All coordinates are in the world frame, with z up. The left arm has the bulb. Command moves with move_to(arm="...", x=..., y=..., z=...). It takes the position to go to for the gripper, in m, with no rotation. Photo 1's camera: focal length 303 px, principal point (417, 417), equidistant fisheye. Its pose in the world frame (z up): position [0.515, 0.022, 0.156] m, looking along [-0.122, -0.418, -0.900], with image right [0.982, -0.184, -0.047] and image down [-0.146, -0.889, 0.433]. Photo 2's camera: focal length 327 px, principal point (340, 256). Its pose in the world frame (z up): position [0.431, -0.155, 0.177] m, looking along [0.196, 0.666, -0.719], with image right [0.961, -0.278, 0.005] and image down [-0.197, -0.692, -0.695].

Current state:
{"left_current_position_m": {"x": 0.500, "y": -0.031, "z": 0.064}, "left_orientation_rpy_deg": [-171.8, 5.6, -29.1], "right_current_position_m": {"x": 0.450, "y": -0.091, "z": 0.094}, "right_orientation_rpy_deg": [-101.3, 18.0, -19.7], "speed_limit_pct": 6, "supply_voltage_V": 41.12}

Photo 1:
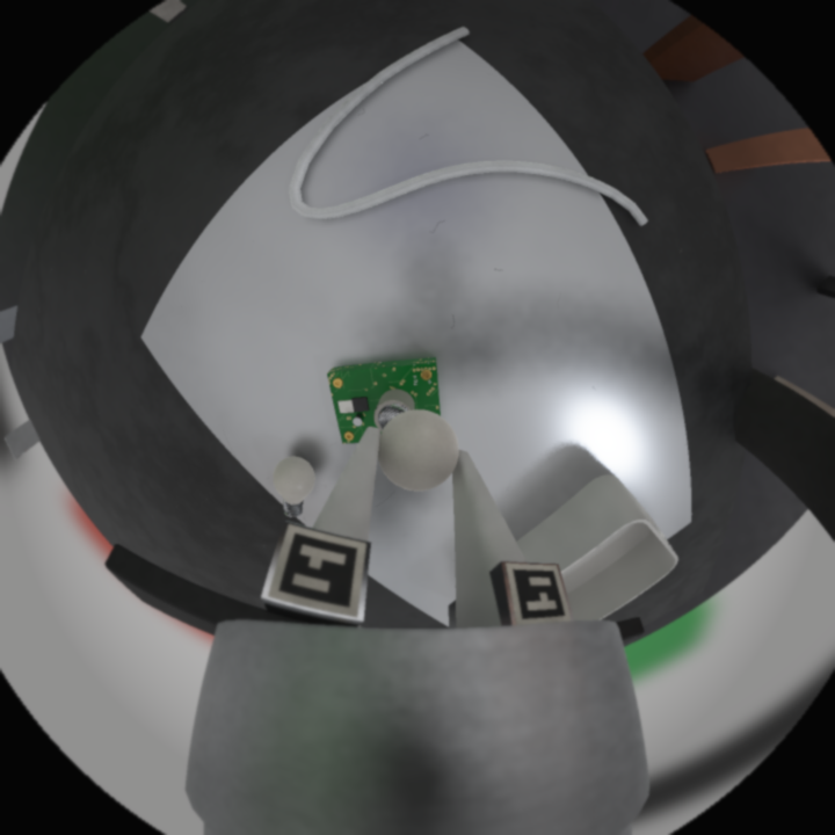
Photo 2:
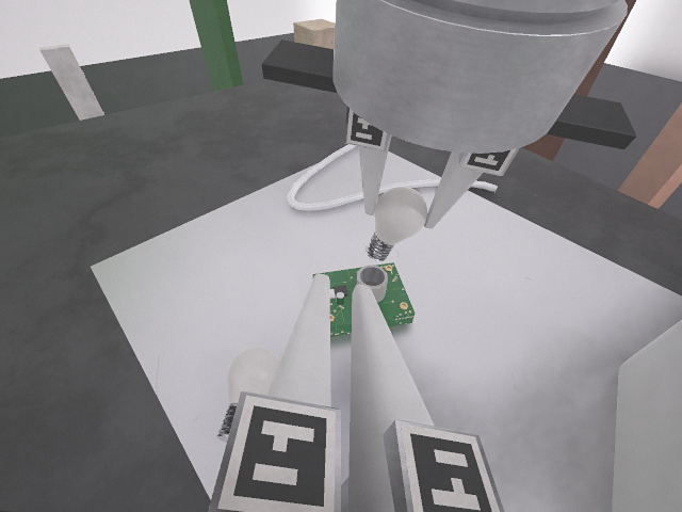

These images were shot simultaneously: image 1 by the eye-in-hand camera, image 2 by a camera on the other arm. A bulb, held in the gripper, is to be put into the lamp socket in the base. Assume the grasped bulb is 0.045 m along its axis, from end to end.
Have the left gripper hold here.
move_to(arm="left", x=0.500, y=-0.031, z=0.064)
